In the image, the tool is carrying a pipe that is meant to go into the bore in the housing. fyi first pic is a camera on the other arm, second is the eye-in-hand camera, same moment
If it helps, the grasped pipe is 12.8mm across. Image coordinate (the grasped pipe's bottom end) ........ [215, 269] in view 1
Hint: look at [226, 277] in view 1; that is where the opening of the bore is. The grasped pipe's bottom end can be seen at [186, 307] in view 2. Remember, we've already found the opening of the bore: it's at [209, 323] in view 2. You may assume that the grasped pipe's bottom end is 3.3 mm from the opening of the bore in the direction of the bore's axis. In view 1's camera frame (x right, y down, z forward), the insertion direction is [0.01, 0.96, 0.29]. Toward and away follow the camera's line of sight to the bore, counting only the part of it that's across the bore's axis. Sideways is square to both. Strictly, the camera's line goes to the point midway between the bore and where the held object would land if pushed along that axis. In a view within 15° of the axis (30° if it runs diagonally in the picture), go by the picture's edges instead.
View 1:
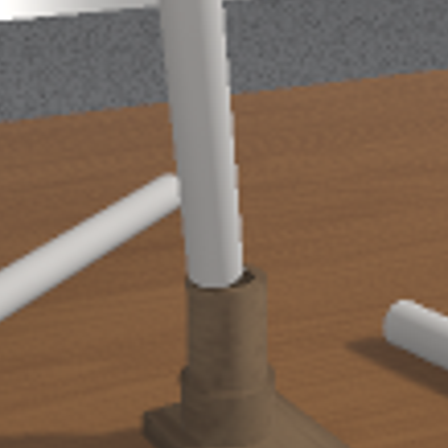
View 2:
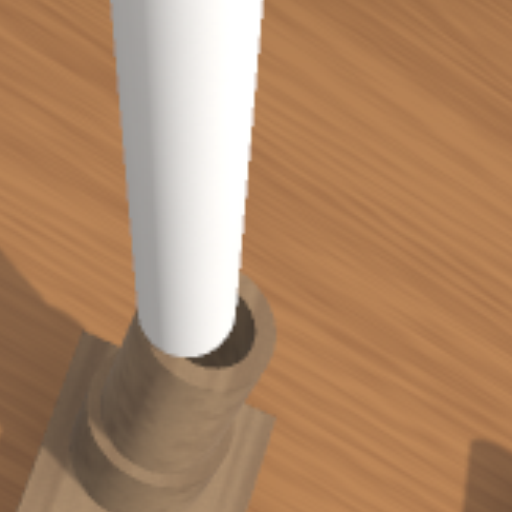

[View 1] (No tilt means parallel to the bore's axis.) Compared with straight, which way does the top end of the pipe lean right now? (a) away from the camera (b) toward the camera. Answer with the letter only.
b
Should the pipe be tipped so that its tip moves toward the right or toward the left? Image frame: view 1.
Its tip should move toward the left.
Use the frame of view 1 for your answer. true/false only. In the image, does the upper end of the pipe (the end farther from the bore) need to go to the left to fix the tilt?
false
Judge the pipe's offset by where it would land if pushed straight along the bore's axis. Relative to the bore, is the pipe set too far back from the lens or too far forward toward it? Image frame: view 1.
Too far forward toward the lens, 3.2 mm.
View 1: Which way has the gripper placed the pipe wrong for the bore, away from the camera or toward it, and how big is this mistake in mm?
Toward the camera, 3.2 mm.
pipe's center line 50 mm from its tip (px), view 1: [198, 89]
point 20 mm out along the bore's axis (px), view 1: [225, 196]
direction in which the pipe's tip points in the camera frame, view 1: [0.06, 0.81, 0.58]
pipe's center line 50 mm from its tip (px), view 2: [186, 87]
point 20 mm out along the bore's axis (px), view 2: [257, 231]
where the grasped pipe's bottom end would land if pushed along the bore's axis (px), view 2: [180, 321]
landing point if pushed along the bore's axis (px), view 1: [215, 282]
